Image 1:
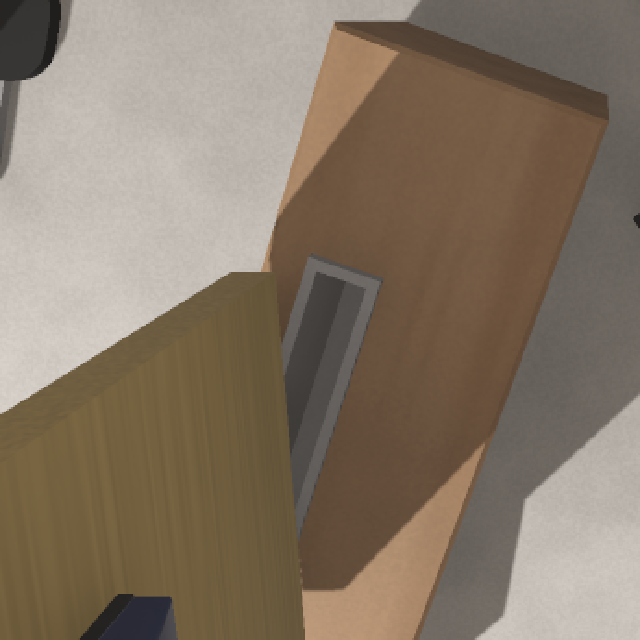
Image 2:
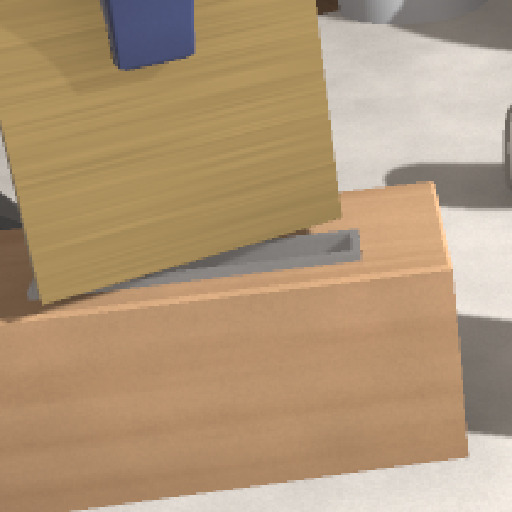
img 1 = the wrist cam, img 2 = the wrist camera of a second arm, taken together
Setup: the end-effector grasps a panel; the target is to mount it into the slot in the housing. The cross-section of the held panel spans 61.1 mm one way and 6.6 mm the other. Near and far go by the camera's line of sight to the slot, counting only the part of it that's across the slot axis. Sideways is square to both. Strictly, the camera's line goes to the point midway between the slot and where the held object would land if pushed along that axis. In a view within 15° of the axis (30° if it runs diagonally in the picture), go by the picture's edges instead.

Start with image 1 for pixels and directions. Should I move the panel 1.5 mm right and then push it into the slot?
No. Roll the panel 20.4° clockwise, as seen from its tail end. Then make that move, and push it straight in.
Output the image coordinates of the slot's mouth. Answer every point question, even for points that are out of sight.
x=285, y=458
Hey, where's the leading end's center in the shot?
x=270, y=462
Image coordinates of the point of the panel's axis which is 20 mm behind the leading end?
x=208, y=538
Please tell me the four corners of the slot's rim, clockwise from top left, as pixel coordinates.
x=316, y=271, x=366, y=288, x=256, y=629, x=210, y=615
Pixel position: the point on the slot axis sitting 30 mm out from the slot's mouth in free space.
x=195, y=582
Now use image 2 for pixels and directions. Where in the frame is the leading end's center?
x=195, y=253
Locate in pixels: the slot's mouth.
x=198, y=259
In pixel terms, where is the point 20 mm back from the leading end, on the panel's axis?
x=180, y=163
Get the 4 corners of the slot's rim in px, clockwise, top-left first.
x=45, y=269, x=350, y=233, x=351, y=250, x=37, y=287
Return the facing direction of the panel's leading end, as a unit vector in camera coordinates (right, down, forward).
[0.07, 0.93, 0.36]
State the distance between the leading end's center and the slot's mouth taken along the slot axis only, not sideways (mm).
2.3
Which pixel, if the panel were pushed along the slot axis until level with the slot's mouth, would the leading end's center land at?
x=196, y=263
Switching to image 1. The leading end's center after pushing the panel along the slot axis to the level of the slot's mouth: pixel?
x=276, y=455
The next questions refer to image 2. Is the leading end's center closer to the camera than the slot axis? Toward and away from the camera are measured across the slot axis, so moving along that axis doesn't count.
yes
